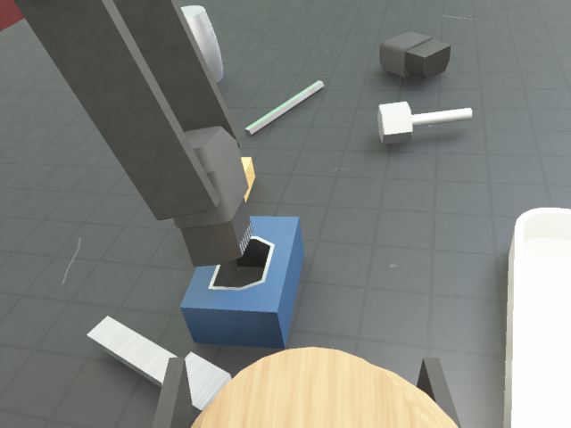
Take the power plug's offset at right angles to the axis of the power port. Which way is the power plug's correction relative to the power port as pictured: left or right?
Right
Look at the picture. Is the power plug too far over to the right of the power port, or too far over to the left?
left
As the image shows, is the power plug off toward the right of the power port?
No
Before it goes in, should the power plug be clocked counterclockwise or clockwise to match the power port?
clockwise
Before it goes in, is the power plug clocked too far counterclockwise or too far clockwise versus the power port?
counterclockwise
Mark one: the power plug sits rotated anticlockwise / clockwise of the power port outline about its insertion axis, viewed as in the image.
anticlockwise
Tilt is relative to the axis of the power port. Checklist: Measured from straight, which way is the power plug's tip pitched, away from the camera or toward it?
The tip is pitched 13° toward the camera.
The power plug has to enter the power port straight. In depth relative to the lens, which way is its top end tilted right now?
Away from the lens
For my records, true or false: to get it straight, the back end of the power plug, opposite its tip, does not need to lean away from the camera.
True
